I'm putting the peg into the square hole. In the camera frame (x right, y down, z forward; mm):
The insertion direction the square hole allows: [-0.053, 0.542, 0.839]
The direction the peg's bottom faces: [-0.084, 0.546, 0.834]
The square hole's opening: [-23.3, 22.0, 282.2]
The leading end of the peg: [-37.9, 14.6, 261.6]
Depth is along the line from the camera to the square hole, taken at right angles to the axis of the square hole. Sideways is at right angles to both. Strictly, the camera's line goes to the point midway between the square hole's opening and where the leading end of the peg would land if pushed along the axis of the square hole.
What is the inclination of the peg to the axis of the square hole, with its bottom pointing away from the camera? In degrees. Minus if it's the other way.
0
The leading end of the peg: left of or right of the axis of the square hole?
Left
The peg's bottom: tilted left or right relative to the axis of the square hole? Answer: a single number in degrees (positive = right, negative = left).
-2
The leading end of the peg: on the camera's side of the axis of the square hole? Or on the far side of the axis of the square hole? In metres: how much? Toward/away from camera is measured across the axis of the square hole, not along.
0.003 m to the camera's side
